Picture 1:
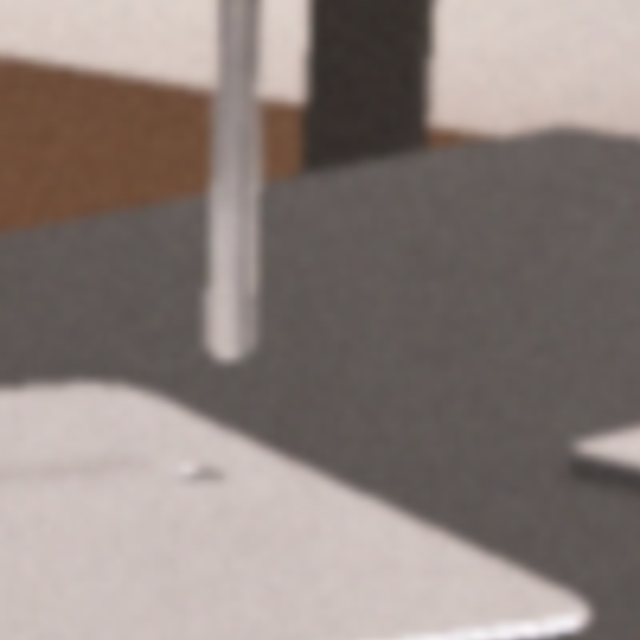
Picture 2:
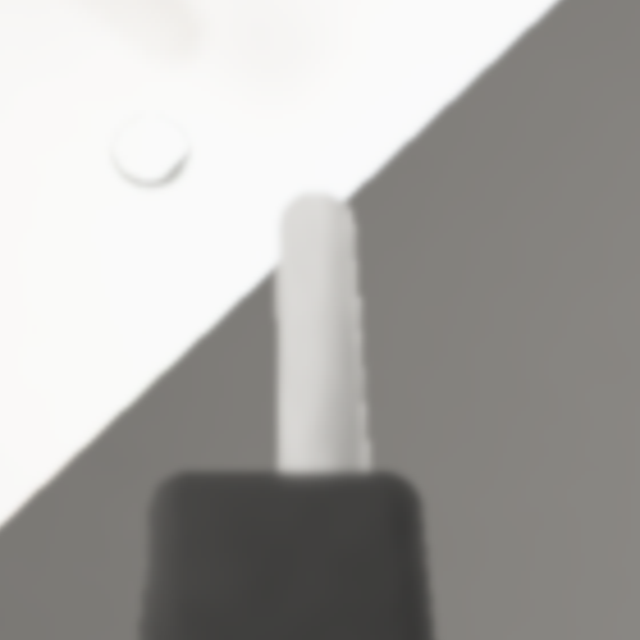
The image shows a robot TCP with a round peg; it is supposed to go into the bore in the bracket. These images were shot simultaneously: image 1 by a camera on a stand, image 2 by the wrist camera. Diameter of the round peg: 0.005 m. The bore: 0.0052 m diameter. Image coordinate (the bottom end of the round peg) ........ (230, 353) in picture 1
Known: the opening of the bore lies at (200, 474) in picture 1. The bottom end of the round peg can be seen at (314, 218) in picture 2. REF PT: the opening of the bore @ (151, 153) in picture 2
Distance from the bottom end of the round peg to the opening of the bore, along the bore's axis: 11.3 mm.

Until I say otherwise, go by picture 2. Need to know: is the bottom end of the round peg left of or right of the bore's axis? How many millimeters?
10.1 mm right
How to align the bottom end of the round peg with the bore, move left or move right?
Left
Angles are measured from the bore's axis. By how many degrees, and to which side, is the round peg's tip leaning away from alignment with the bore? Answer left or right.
5 degrees, right
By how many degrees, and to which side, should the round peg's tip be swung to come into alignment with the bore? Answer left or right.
5 degrees, left
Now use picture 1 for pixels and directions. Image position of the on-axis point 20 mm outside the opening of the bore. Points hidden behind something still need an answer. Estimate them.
(209, 294)
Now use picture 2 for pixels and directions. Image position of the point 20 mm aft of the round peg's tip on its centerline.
(320, 368)
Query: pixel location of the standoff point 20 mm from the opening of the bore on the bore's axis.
(165, 286)
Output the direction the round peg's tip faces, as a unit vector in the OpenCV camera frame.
[0.00, -0.58, 0.81]
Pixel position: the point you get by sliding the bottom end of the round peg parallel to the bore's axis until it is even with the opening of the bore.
(298, 147)
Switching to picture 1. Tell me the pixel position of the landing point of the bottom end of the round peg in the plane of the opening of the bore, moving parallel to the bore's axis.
(225, 452)
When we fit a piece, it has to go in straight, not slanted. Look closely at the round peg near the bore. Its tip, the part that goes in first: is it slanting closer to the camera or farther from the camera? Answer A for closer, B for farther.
B
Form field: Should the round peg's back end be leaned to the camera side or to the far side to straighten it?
The back end should be leaned 5° to the far side.
